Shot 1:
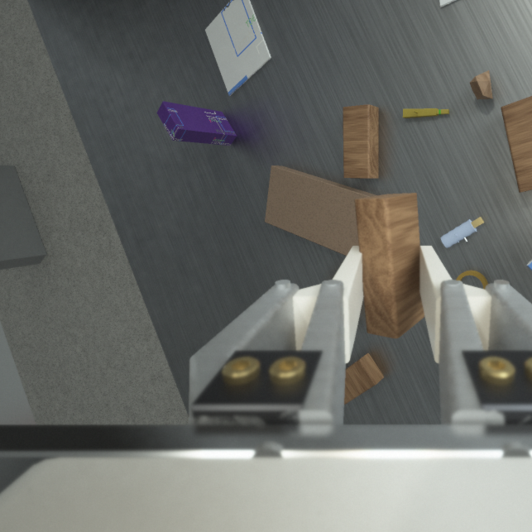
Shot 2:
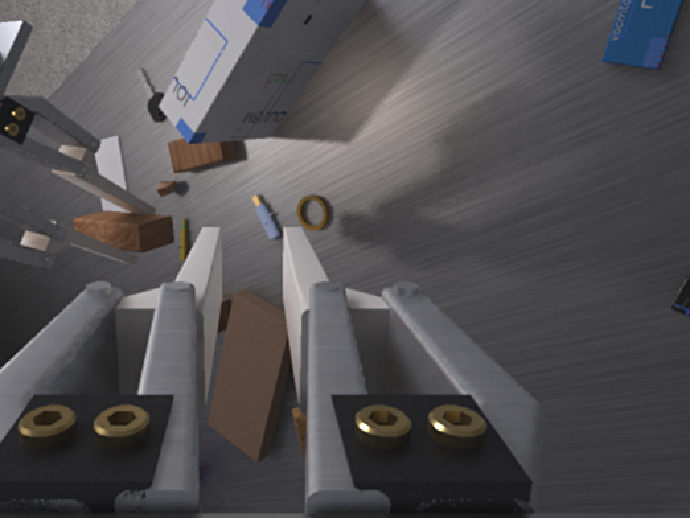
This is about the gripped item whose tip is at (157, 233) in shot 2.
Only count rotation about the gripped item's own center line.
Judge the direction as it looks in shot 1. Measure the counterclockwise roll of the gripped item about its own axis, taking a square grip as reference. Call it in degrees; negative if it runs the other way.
-31
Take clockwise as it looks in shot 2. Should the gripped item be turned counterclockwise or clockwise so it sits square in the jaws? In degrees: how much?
clockwise, 31°
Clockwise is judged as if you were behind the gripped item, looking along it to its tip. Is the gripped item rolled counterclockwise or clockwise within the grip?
clockwise
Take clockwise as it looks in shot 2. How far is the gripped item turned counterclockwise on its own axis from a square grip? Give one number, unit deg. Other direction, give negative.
31
